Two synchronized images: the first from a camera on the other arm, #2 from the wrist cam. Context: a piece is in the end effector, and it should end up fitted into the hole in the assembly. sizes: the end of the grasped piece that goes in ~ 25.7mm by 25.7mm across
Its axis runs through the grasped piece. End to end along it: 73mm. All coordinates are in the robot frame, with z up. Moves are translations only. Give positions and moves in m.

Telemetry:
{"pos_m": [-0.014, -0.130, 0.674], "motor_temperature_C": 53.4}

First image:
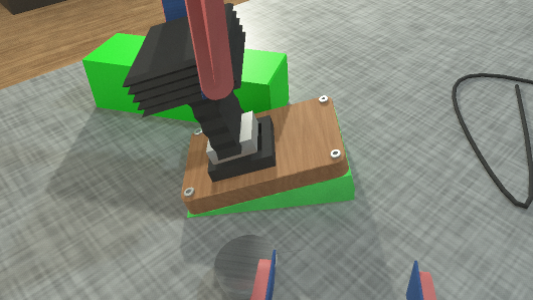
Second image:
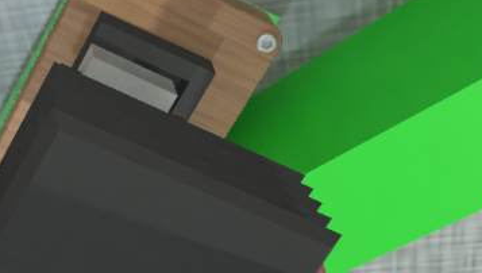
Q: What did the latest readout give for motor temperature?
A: 53.4 C
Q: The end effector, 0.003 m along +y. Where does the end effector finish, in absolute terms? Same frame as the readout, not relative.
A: [-0.014, -0.127, 0.674]
